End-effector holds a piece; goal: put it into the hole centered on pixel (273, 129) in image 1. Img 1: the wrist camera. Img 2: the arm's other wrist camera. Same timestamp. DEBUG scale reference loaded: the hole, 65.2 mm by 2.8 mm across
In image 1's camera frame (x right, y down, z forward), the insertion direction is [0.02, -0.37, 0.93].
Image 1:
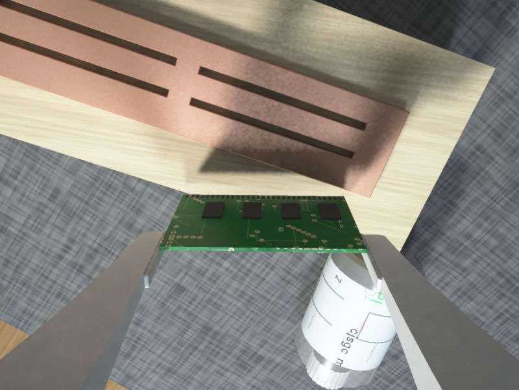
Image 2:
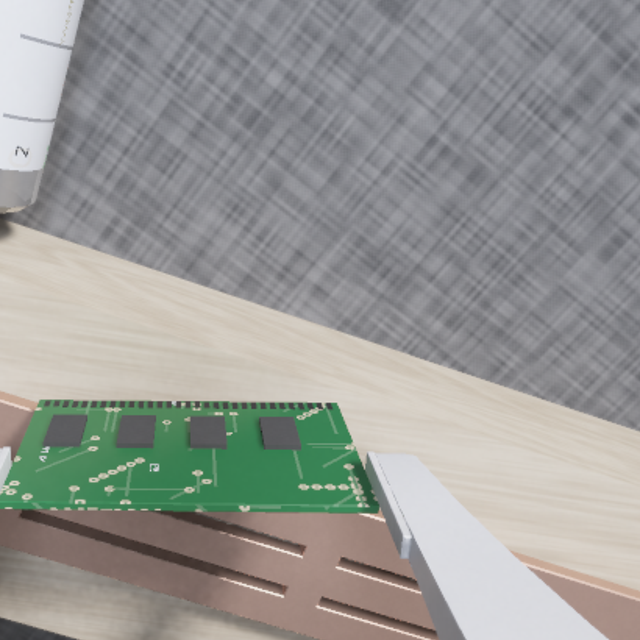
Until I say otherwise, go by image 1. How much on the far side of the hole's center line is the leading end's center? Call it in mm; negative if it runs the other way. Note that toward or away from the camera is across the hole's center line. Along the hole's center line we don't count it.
27.1
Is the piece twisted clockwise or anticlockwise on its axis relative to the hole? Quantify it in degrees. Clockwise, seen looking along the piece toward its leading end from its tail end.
18° anticlockwise
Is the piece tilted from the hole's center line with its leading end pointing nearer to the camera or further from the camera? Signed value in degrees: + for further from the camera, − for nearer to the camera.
0
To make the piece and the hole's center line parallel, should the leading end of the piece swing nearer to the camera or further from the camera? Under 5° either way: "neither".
neither
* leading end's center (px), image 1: (263, 196)
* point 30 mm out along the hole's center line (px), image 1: (275, 151)
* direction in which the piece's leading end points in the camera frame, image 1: [0.02, -0.37, 0.93]
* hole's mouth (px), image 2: (171, 511)
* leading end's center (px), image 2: (187, 404)
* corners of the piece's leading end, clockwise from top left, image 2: (45, 399), (331, 402), (331, 409), (45, 406)
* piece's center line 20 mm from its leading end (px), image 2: (187, 445)
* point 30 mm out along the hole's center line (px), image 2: (168, 590)
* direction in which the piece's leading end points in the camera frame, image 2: [0.02, -0.37, 0.93]
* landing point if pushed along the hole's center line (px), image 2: (187, 402)
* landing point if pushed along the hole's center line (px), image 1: (263, 195)
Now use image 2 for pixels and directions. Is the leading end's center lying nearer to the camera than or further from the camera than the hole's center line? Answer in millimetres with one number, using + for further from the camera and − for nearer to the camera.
-27.3
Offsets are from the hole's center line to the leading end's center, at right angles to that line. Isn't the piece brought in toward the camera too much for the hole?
Yes
